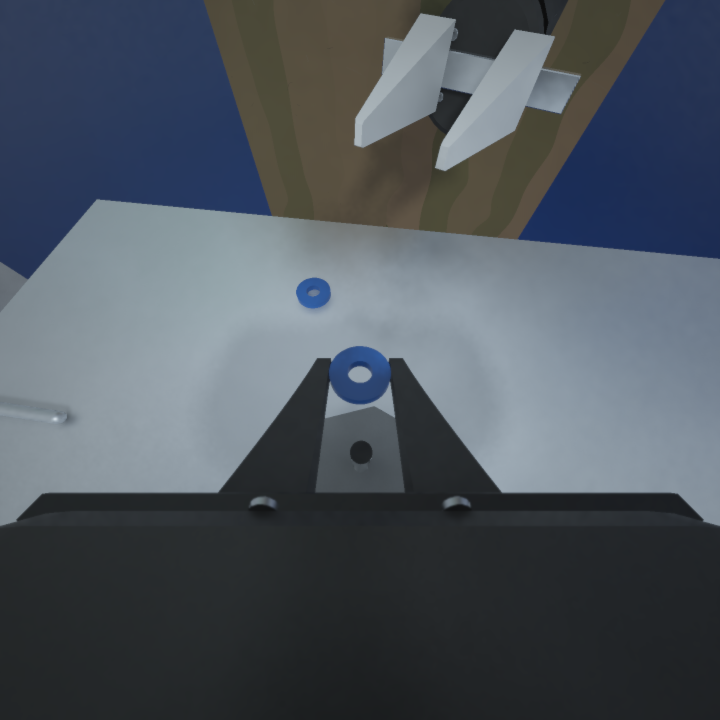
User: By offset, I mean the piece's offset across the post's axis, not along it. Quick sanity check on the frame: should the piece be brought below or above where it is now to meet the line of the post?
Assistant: Below
